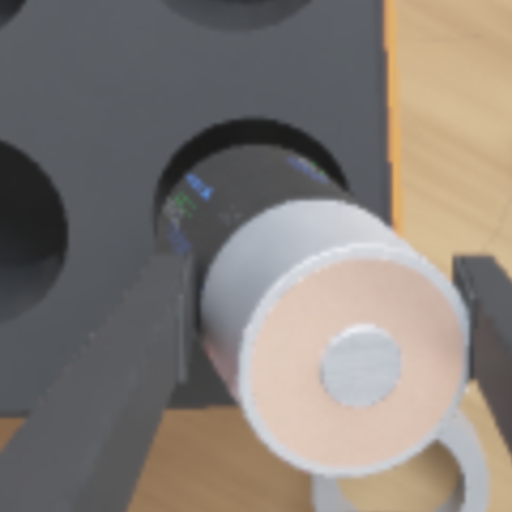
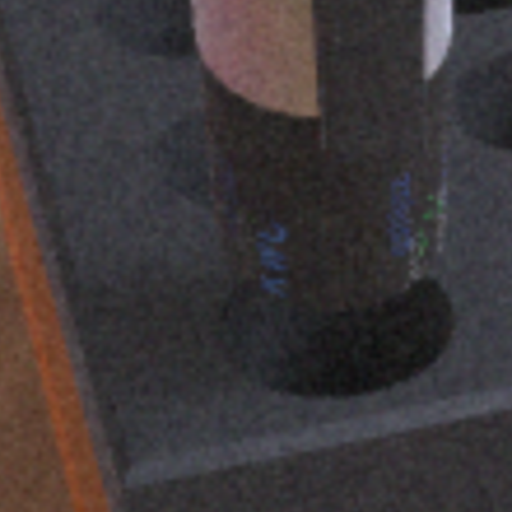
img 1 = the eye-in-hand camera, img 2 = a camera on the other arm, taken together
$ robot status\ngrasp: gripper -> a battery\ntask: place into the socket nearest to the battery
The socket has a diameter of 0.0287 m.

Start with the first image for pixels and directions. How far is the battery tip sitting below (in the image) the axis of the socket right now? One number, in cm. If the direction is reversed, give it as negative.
-0.05
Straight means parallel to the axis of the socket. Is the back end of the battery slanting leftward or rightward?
It slants rightward.
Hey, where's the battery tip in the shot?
(251, 239)
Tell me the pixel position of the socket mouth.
(253, 217)
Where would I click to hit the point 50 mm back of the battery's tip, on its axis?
(358, 364)
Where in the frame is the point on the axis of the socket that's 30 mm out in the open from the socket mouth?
(246, 278)
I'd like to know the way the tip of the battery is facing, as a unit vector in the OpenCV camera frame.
[-0.25, -0.27, 0.93]
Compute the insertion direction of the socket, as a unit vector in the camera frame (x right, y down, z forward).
[0.00, -0.28, 0.96]
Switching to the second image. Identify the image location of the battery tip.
(331, 226)
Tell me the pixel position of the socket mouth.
(335, 323)
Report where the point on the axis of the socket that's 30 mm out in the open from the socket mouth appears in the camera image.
(315, 98)
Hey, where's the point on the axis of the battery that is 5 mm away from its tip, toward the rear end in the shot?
(330, 195)
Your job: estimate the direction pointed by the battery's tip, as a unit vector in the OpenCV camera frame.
[-0.06, 0.54, 0.84]
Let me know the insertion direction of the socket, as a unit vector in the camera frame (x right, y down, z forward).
[0.01, 0.73, 0.68]
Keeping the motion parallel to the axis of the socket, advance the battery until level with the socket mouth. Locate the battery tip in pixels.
(339, 323)
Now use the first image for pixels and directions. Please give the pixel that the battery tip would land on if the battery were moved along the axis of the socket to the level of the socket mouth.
(253, 213)
